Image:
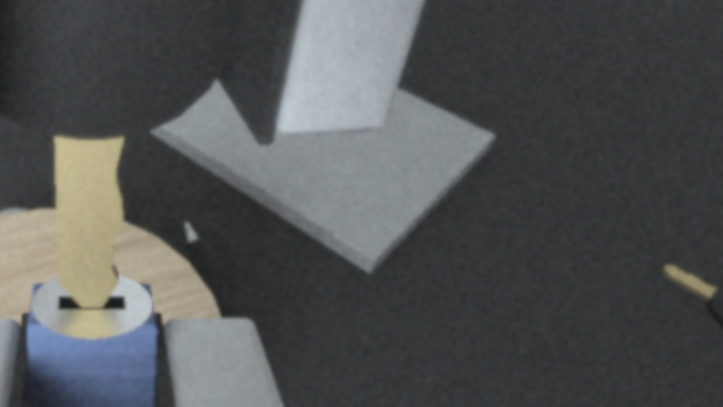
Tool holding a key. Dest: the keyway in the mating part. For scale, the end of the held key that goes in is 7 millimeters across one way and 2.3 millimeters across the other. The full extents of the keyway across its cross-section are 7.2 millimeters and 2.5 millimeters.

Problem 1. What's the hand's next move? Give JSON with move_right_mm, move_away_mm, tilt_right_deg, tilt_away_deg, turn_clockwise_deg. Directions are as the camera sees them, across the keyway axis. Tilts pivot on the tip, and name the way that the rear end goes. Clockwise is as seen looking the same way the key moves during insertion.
{"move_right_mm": 0.0, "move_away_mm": -0.1, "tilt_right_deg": 0, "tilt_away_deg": 0, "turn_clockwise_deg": 0}
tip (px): [91, 301]
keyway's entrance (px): [91, 302]
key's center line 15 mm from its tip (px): [91, 172]
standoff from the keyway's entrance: 0 mm
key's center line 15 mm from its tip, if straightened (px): [91, 172]
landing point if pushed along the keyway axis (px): [91, 302]
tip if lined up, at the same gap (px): [91, 301]
